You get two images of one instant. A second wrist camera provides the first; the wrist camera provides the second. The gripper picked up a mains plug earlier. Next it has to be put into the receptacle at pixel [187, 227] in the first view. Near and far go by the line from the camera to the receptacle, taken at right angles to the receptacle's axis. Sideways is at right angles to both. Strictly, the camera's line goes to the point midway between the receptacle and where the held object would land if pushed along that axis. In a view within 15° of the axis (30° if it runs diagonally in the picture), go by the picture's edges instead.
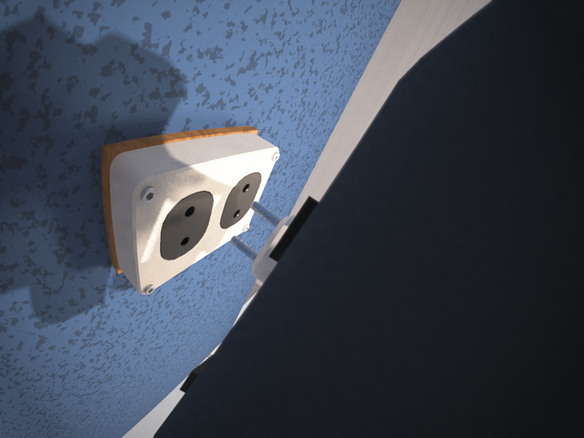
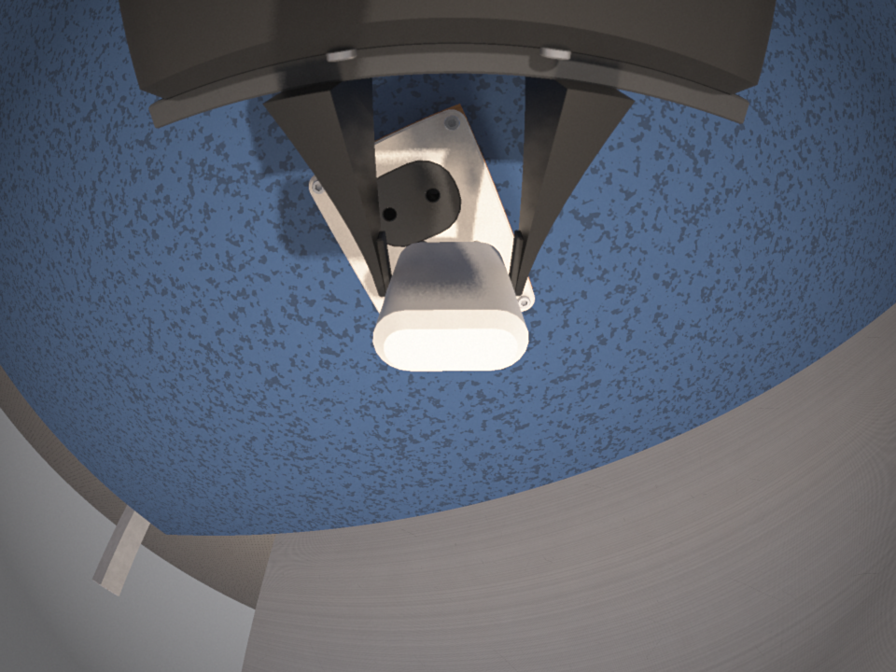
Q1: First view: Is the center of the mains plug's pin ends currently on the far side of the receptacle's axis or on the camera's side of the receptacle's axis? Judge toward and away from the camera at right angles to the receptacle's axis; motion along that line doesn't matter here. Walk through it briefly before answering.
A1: The first view: tip at (242, 221), receptacle at (187, 227)
The second view: tip at (450, 245), receptacle at (410, 204)
Let g be the gap along the axis, d the offset away from the first view's camera, and s the offset downward in the first view
s ≈ -18.7 mm
In the first view it looks 16.6 mm out along the axis: 0.87 g + 0.5 d + 0.05 s = 16.6
In the second view it looks 7.8 mm out along the axis: 0.24 g + 0.97 d + 0.03 s = 7.8
Solving: g = 17.7 mm, d = 4.2 mm
So: Far side

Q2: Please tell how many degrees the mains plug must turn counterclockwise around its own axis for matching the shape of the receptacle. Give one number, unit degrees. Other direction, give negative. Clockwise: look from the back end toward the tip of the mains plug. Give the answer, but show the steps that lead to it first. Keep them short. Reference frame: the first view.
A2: Across its tip, its midline runs from (230, 241) to (255, 200)
Matched to the receptacle, that would run from (235, 239) to (249, 201)
So it's rolled about 23° clockwise
So: 23

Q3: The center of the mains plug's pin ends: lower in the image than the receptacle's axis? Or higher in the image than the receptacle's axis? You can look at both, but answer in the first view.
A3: Higher

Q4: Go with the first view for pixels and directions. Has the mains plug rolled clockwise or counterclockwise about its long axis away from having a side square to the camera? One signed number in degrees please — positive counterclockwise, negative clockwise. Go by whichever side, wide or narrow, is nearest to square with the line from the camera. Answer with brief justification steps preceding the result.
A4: Across its tip, its midline runs from (230, 241) to (255, 200)
Square to the camera, that would run from (227, 241) to (257, 201)
So it's rolled about 19° counterclockwise
So: 19

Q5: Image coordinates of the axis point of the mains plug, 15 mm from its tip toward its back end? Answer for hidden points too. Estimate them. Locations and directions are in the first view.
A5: (267, 241)

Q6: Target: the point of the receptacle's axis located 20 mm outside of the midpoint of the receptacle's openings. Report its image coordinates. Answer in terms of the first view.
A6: (217, 254)

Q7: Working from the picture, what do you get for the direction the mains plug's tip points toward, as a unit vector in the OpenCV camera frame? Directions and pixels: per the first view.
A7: [-0.80, -0.57, 0.20]

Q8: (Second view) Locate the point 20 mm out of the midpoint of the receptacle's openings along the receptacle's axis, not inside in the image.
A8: (405, 217)

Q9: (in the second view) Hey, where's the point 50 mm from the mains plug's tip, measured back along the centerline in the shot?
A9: (450, 315)

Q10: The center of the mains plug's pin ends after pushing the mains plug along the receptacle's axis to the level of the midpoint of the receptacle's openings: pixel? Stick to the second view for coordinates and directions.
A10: (449, 231)

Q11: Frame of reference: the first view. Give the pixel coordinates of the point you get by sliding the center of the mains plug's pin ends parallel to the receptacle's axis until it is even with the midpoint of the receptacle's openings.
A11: (215, 200)
